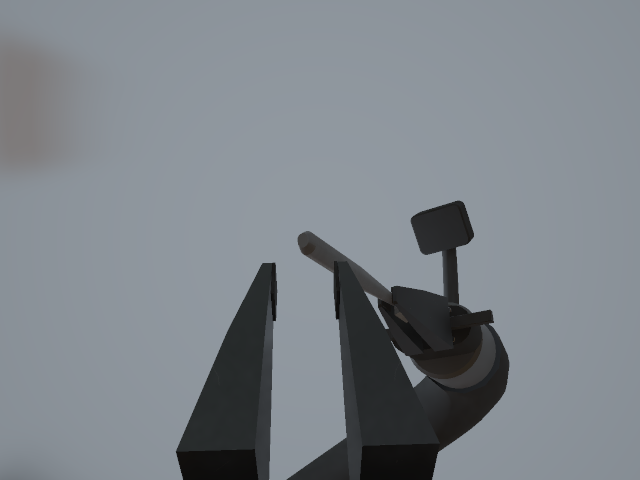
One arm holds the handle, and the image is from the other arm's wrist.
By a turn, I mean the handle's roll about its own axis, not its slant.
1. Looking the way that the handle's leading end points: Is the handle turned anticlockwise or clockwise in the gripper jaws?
Clockwise

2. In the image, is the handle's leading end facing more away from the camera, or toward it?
Toward

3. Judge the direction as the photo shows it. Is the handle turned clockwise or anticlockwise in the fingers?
Anticlockwise

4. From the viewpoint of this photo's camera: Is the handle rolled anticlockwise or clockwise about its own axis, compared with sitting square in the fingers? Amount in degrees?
20 deg anticlockwise

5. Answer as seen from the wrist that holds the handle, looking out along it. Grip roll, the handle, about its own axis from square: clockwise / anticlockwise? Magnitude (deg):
20 deg clockwise
